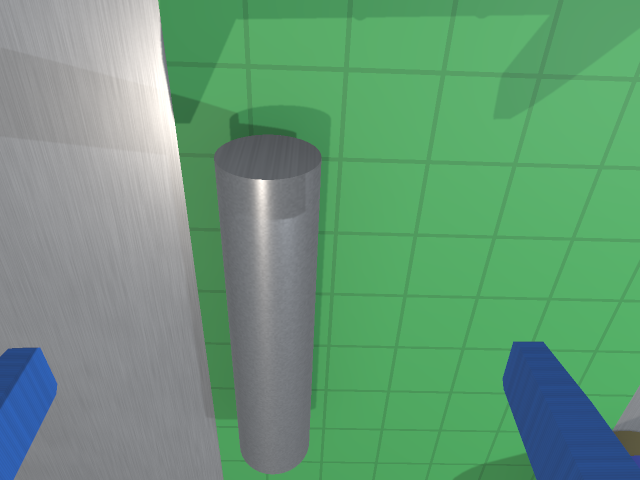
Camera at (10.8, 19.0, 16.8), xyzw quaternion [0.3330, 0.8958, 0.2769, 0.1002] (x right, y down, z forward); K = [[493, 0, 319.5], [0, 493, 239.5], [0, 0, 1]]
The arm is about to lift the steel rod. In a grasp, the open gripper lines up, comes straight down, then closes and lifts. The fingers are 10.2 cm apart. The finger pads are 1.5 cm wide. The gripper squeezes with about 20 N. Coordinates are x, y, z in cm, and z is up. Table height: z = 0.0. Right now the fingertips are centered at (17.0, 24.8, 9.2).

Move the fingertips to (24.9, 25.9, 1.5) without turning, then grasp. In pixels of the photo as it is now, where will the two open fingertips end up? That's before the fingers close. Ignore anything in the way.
(50, 320) and (292, 317)

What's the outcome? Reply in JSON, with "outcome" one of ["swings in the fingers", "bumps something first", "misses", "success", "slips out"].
{"outcome": "bumps something first"}

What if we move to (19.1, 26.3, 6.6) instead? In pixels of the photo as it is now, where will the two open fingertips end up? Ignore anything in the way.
(93, 355) and (437, 350)

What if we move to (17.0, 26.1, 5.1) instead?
(148, 283) and (485, 279)

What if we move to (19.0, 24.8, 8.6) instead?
(12, 385) and (424, 380)

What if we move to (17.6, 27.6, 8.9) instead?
(136, 424) and (535, 419)

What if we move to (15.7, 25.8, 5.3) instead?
(165, 257) and (519, 252)
